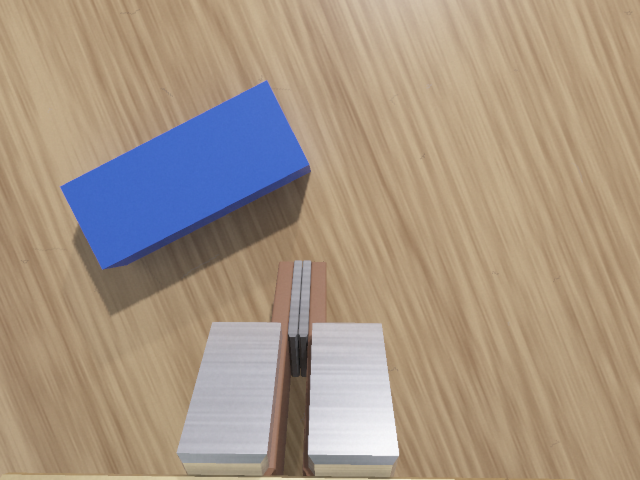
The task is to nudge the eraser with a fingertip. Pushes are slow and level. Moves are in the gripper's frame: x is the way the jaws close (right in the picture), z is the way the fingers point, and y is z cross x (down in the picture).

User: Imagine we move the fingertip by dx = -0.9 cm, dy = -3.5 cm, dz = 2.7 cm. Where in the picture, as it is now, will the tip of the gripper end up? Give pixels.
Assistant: [268, 112]

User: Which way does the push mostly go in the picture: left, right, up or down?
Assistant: up

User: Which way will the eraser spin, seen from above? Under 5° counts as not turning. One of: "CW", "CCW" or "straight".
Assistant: CCW

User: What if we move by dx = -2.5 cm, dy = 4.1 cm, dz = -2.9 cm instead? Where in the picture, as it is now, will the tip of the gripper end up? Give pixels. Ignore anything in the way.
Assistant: [212, 464]

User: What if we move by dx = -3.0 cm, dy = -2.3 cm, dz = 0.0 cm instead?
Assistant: [173, 211]

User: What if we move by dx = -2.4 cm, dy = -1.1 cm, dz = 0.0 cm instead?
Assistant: [208, 250]
